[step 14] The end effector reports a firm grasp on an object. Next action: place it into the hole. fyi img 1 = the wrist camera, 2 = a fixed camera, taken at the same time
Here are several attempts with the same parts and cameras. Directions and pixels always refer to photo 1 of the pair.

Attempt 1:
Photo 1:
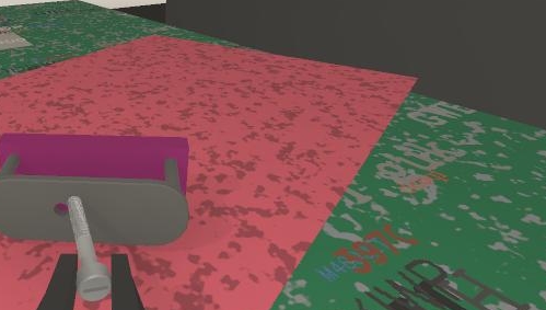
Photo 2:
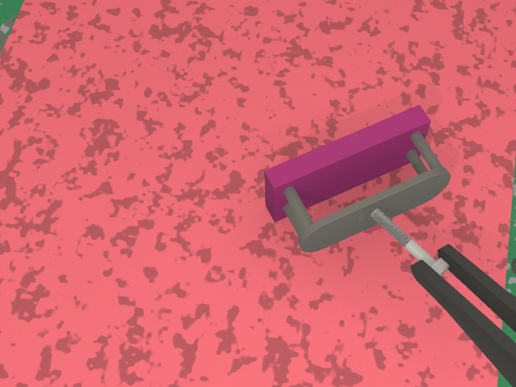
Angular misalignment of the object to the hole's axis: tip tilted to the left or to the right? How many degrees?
left, 17.3°

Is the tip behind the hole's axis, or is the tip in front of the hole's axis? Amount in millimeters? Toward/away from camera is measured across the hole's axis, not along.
in front, 5.9 mm
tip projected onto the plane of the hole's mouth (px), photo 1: [74, 199]
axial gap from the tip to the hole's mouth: 1.3 mm

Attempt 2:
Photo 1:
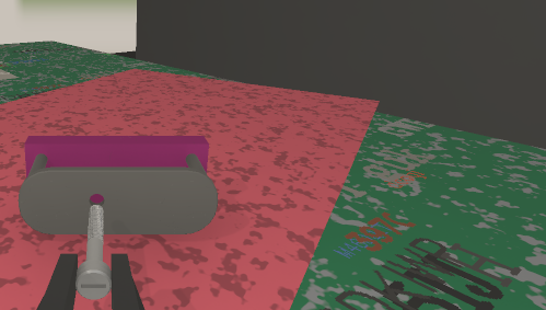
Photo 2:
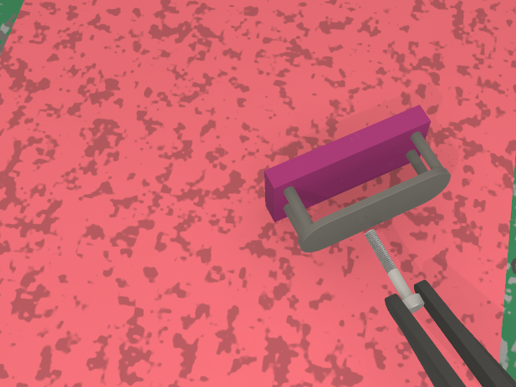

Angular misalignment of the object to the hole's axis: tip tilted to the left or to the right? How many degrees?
0.0°

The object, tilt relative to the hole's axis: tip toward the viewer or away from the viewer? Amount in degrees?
0.0°

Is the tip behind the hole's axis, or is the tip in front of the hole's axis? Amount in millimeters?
0.0 mm
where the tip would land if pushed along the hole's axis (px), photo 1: [96, 200]
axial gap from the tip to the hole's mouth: 7.0 mm

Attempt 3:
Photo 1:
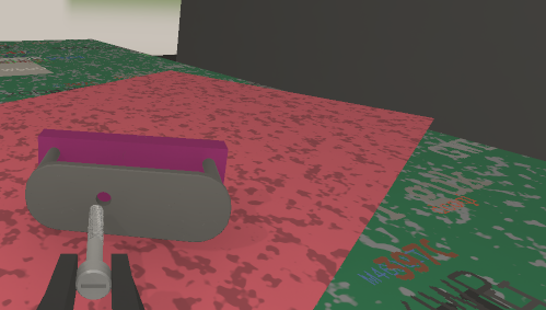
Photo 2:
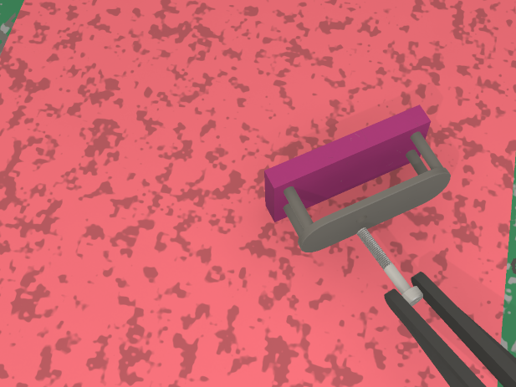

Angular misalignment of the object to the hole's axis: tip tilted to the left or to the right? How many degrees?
left, 6.4°

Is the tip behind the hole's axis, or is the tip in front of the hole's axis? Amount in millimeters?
behind, 3.0 mm
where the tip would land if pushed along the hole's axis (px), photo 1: [97, 205]
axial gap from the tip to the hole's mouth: 3.8 mm

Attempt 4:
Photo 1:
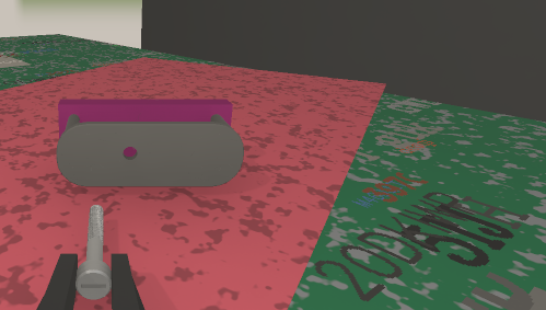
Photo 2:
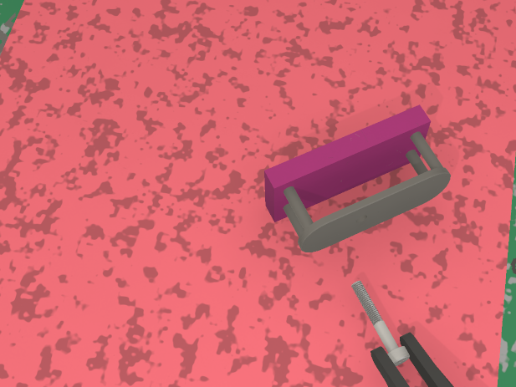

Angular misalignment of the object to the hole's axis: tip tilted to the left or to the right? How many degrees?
0.0°

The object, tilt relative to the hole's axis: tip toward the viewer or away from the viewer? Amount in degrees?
0.0°

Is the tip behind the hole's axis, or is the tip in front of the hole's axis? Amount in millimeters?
behind, 12.4 mm
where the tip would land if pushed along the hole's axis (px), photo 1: [97, 183]
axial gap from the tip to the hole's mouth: 21.0 mm

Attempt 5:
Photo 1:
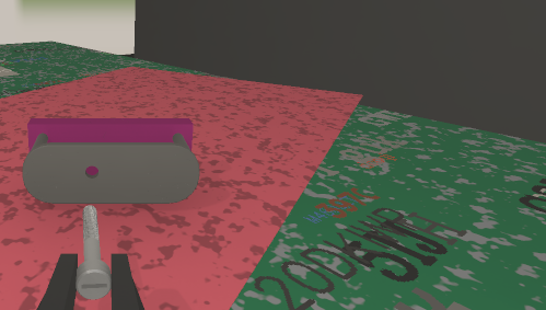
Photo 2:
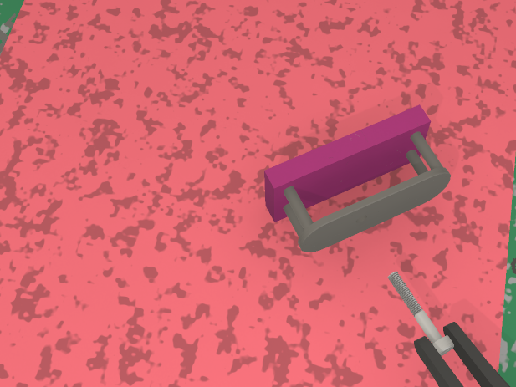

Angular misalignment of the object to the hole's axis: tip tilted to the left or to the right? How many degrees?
left, 3.7°

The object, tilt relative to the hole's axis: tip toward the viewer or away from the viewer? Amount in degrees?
away, 0.3°

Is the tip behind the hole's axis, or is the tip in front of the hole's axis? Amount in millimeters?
behind, 2.4 mm
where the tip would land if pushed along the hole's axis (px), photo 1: [92, 177]
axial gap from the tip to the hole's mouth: 27.4 mm
